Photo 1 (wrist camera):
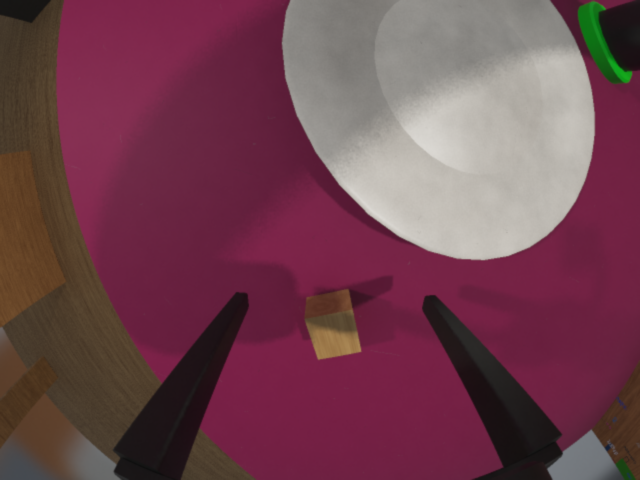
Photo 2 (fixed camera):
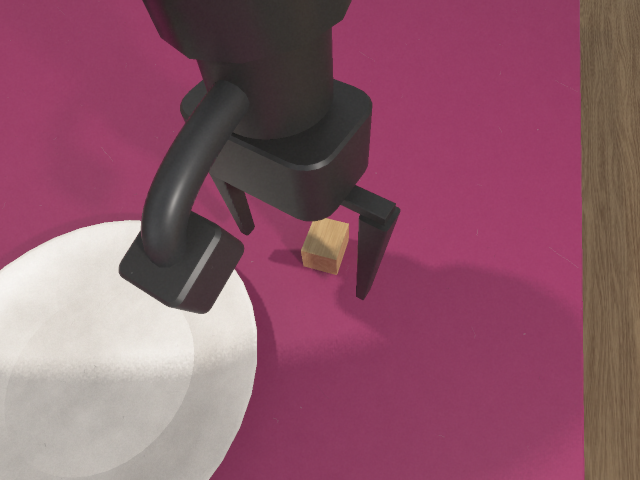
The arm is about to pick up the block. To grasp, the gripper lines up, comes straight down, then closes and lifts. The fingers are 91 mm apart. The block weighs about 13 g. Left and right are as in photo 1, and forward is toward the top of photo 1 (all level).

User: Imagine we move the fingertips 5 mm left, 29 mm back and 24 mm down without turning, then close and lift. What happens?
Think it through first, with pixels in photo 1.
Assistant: Open fingertips: [254, 318] and [395, 321]
Their height above the table: 10 mm
Way in: clear.
The fingers overlap it by 14 mm from their tips.
Width at the pads: 29 mm
Once gripped, the pads press on it about 10° from head-on.
Weight: about 13 g
Center of mass: [333, 324], 0 mm horizontally from the middle of where it's gripped
The pads can hold that.
Answer: It's held firmly, and lifts cleanly.

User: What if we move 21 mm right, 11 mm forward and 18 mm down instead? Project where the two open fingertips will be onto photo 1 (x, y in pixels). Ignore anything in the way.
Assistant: [291, 267] and [446, 268]

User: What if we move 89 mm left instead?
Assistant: [120, 288] and [251, 303]
